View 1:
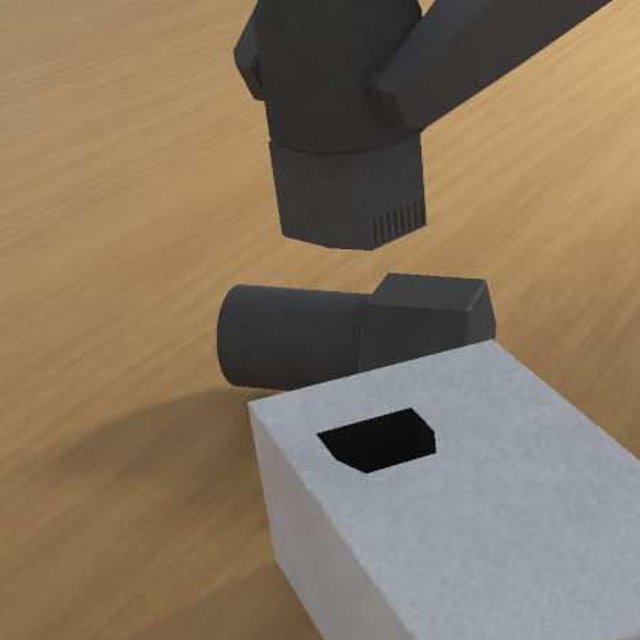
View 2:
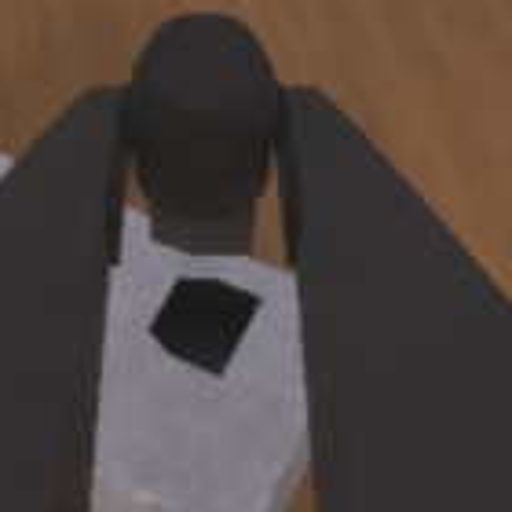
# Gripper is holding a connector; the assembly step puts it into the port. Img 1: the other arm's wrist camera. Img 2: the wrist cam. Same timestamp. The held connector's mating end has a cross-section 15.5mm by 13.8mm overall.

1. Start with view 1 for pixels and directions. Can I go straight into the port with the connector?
Not yet. Twist the connector 26 deg clockwise, as seen from its top. Then guide it straight in.
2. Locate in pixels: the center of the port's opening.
(382, 441)
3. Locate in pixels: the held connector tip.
(361, 229)
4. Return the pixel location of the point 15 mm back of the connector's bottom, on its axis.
(348, 112)
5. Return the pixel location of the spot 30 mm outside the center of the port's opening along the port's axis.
(363, 250)
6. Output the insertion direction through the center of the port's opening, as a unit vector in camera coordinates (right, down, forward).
[0.02, 0.82, 0.57]
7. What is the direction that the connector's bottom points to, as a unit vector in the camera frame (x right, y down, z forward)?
[0.03, 0.83, 0.56]
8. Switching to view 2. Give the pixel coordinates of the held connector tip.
(201, 208)
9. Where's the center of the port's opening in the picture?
(202, 320)
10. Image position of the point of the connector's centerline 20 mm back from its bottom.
(203, 122)
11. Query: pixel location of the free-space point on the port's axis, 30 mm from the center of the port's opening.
(201, 220)
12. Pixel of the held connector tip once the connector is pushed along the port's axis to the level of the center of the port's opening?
(202, 320)
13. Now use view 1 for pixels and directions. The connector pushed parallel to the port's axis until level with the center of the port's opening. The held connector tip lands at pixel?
(382, 441)
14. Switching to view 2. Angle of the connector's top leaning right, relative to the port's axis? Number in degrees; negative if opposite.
1
